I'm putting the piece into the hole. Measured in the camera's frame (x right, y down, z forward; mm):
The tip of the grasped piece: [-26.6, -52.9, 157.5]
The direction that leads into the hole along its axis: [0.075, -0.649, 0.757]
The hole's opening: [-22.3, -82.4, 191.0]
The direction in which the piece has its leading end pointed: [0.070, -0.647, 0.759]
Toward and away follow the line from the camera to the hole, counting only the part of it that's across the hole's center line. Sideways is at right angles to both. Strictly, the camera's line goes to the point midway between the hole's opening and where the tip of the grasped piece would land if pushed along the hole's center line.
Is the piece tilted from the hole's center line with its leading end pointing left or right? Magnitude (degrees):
0°
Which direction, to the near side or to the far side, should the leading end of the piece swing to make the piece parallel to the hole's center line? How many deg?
0°
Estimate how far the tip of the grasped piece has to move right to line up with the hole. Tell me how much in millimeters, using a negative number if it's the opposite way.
+0.4
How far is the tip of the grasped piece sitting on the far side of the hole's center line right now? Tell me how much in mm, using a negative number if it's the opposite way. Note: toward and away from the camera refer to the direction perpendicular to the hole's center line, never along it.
+1.0
